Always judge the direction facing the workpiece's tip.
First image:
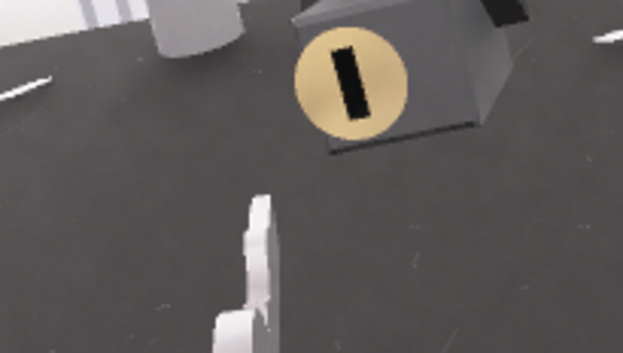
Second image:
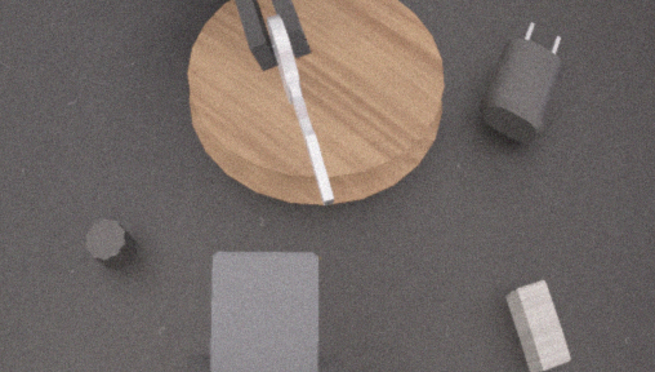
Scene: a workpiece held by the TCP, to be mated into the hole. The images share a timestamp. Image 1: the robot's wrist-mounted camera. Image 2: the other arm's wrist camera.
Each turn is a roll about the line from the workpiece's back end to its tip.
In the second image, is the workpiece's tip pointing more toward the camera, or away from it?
toward
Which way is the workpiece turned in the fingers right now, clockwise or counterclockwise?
clockwise
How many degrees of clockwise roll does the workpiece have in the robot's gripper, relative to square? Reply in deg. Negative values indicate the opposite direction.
11
